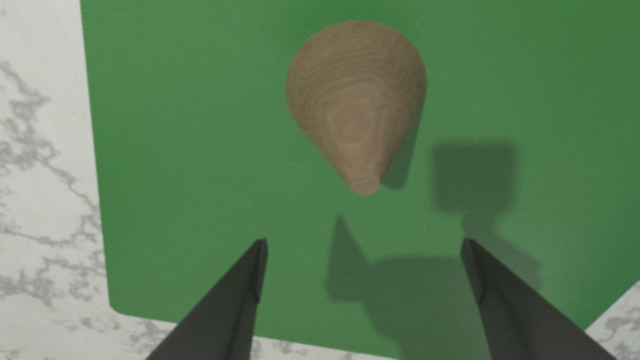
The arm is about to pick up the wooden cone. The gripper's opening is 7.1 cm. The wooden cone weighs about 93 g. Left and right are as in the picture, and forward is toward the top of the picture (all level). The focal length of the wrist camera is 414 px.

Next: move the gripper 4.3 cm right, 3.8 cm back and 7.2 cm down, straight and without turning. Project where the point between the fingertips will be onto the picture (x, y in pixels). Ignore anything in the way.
(427, 202)

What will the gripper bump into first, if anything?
Nothing

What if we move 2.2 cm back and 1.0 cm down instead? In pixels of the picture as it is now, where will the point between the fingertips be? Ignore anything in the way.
(359, 265)

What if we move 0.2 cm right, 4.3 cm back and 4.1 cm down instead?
(357, 247)

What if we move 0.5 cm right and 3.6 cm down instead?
(370, 185)

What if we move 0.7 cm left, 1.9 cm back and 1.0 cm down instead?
(342, 260)
